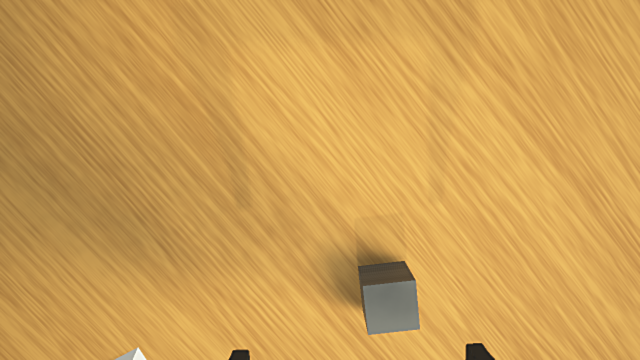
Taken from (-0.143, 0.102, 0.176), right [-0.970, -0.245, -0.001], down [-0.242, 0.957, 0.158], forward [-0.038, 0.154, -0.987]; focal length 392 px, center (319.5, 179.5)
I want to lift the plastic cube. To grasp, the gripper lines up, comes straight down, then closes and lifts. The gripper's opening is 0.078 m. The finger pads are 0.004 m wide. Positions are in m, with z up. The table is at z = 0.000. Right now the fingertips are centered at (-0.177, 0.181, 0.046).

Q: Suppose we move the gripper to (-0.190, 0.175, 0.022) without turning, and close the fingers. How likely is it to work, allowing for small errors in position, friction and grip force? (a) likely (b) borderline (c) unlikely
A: b

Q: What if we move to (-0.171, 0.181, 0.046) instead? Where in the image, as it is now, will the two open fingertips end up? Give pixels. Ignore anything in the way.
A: (235, 354) and (450, 348)

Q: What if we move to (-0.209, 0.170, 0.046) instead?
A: (344, 350) and (560, 345)
